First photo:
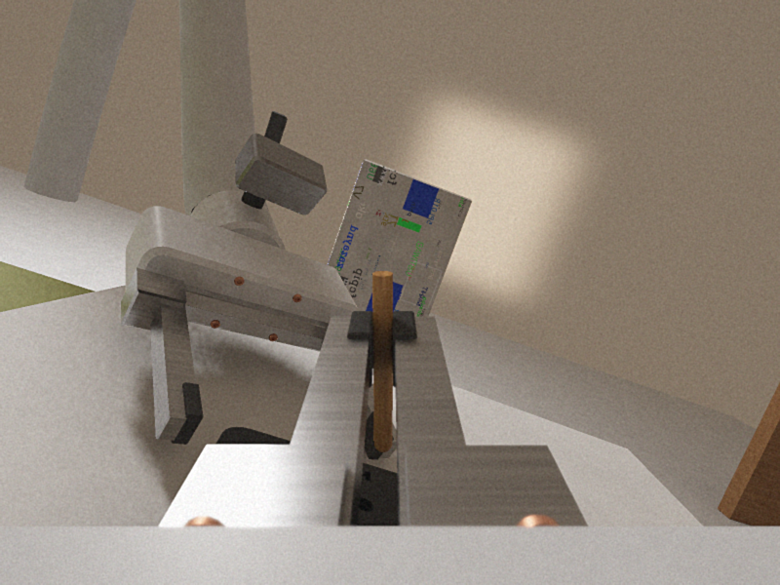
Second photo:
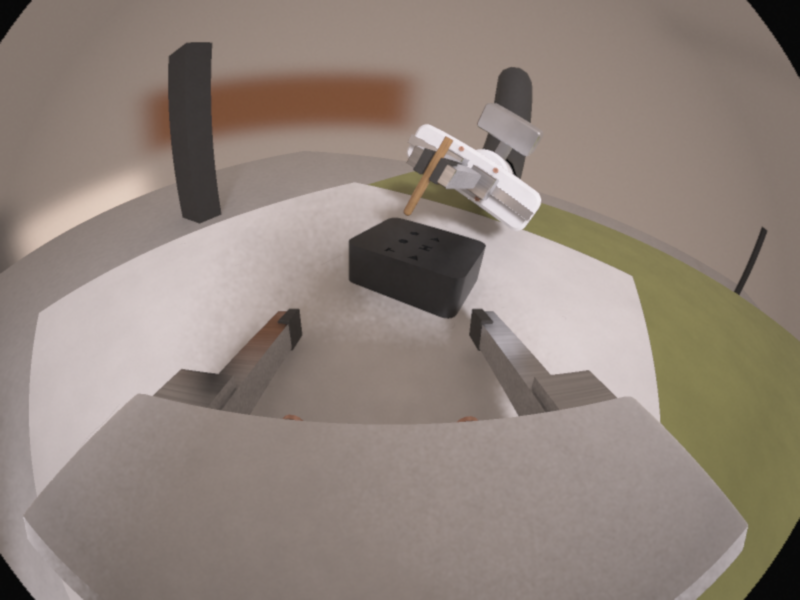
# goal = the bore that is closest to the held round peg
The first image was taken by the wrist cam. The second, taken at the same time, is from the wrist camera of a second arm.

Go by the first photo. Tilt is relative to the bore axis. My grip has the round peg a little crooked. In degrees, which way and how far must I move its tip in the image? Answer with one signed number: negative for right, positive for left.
18°
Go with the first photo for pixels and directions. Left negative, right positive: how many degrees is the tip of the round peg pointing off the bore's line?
18°
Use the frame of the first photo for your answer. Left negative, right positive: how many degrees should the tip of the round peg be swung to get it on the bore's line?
-18°
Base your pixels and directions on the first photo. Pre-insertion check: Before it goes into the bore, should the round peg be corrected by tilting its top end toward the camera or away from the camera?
Its top end should be tilted 13° away from the camera.
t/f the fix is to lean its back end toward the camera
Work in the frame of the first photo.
false
